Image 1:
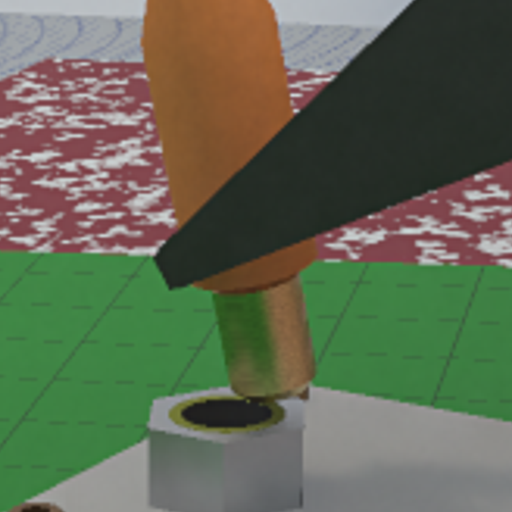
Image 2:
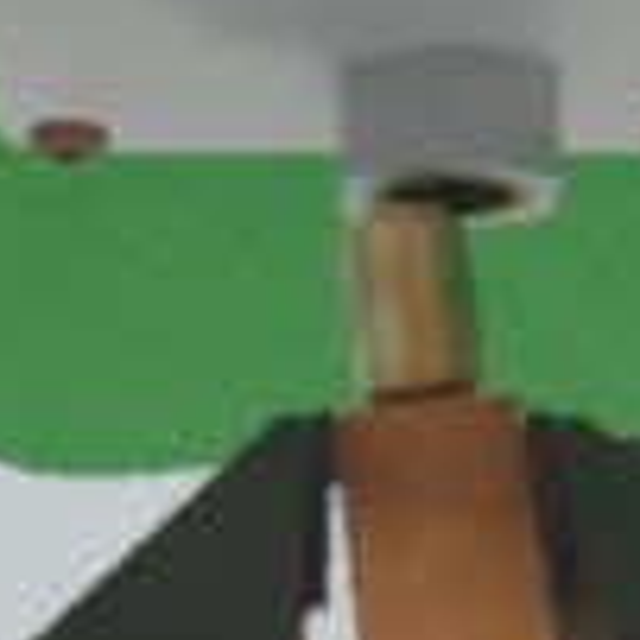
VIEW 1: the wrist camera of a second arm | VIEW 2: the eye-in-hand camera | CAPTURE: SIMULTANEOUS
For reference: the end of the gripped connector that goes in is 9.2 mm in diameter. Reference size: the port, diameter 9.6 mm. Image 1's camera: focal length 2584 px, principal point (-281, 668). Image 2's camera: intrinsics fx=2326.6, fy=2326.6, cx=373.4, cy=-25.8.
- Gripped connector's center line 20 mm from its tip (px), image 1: (242, 211)
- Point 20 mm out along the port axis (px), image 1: (228, 229)
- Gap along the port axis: 2.0 mm
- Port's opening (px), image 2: (449, 197)
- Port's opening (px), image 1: (226, 413)
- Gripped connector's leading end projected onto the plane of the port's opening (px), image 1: (275, 409)
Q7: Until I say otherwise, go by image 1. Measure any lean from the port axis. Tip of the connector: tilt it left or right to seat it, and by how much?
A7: Left by 11°
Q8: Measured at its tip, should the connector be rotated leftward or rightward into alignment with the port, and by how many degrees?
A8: Leftward, 11°
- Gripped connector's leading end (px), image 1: (275, 391)
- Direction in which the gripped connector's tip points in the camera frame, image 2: [-0.13, -0.96, 0.24]
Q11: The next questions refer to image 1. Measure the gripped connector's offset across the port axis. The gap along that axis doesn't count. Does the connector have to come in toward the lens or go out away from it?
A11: in
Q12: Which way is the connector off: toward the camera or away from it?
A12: Away from the camera, 1.3 mm.
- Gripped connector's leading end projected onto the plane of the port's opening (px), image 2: (399, 182)
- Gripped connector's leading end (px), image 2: (399, 210)
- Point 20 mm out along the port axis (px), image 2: (454, 471)
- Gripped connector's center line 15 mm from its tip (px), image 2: (426, 421)
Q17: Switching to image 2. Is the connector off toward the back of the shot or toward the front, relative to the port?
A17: Toward the front
